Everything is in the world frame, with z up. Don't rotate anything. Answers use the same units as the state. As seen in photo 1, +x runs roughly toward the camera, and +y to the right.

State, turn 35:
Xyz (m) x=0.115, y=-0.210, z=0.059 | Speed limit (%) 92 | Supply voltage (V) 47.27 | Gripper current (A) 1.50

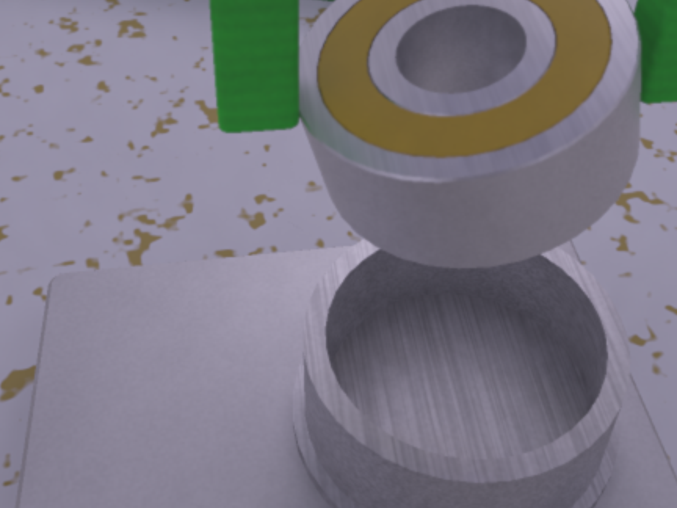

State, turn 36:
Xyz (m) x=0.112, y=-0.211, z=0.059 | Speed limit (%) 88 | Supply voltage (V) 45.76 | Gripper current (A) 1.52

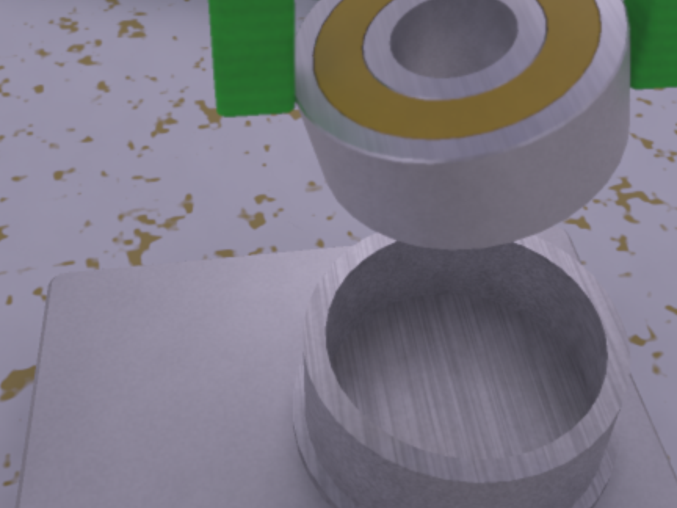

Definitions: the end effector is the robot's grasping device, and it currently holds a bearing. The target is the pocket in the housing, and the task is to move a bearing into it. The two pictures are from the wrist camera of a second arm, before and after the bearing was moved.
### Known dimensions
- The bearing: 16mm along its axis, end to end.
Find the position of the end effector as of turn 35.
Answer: x=0.115, y=-0.210, z=0.059

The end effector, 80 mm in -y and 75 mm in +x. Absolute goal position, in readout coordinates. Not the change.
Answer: x=0.187, y=-0.291, z=0.059
